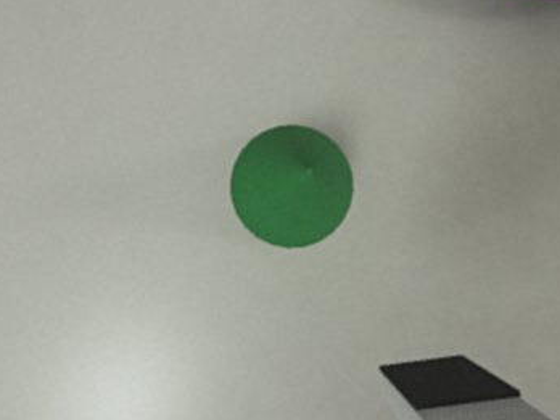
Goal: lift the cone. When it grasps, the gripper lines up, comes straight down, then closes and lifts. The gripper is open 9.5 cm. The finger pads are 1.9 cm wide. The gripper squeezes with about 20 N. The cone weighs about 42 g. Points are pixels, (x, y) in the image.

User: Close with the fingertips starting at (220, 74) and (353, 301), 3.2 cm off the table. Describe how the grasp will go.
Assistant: It's held firmly, and lifts cleanly.
